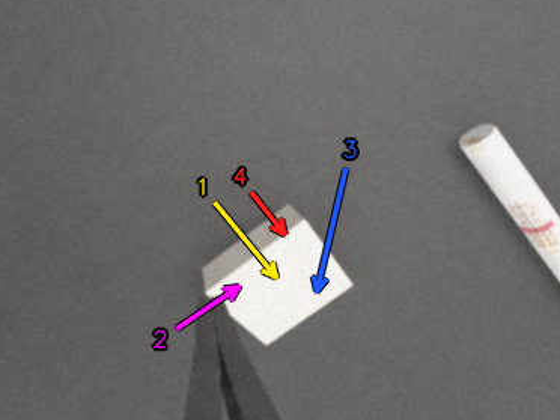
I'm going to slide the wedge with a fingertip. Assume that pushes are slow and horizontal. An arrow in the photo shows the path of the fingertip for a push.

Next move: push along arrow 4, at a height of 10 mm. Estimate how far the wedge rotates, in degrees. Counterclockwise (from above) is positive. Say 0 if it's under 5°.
-18
